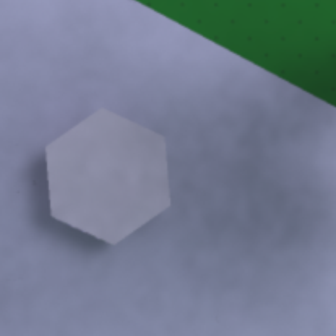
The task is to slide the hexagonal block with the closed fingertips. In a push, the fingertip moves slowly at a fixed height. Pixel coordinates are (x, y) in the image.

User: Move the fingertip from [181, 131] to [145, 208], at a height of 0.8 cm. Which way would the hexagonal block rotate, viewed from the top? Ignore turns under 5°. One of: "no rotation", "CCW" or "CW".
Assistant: CW
